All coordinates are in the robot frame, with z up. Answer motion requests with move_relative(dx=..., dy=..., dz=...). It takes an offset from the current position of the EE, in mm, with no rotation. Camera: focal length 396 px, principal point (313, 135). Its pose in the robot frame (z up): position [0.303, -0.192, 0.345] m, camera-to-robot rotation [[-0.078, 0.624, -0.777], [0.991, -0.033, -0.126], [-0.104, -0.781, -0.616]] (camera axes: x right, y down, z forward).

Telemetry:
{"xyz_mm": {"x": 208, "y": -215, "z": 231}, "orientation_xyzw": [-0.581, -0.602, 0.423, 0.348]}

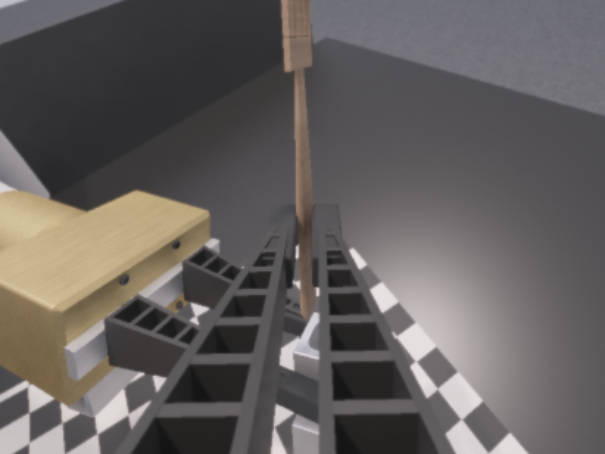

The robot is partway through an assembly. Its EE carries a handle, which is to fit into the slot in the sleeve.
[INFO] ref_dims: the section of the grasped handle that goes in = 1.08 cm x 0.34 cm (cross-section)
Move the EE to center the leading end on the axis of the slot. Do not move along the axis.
move_relative(dx=-8, dy=4, dz=-4)
